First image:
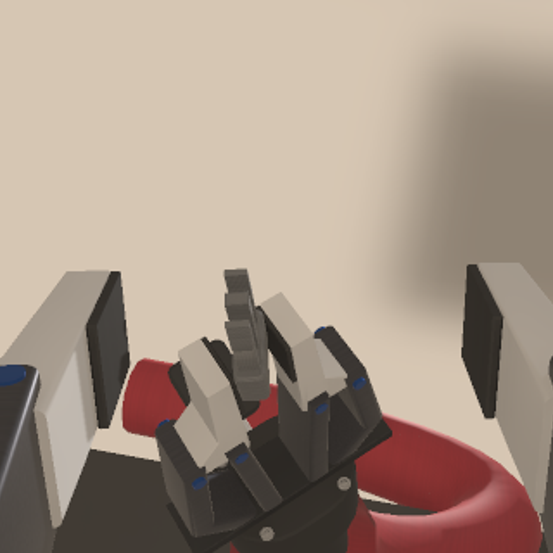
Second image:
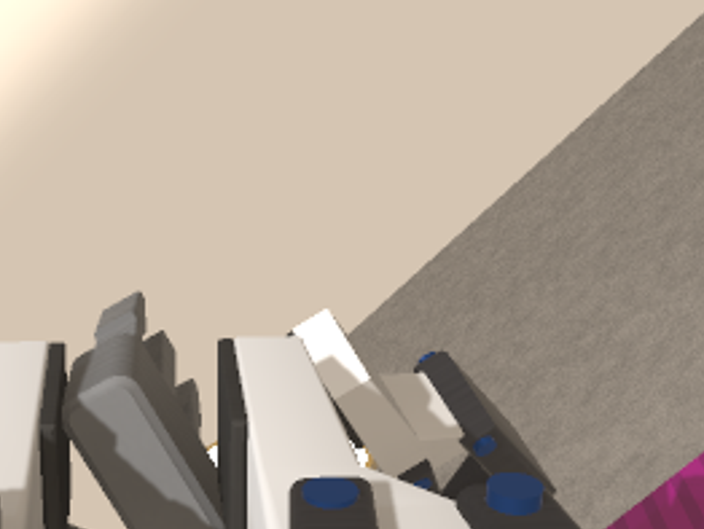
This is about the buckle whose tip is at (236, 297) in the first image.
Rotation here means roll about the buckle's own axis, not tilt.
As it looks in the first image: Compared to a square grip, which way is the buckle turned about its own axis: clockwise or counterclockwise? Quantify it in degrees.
29° clockwise
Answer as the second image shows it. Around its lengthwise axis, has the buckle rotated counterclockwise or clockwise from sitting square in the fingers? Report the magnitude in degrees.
29° counterclockwise
